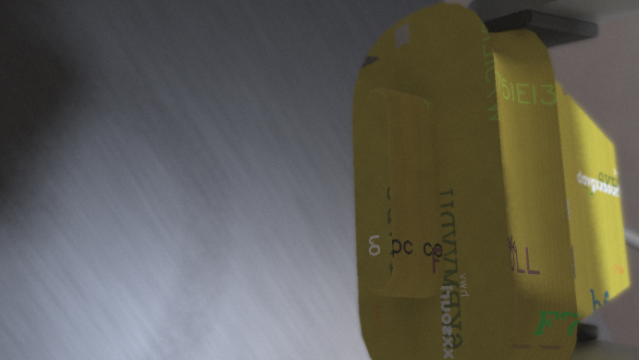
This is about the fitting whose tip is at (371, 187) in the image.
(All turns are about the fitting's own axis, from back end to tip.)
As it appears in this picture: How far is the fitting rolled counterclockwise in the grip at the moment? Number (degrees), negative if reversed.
9
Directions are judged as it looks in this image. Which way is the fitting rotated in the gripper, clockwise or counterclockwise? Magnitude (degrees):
Counterclockwise, 9°
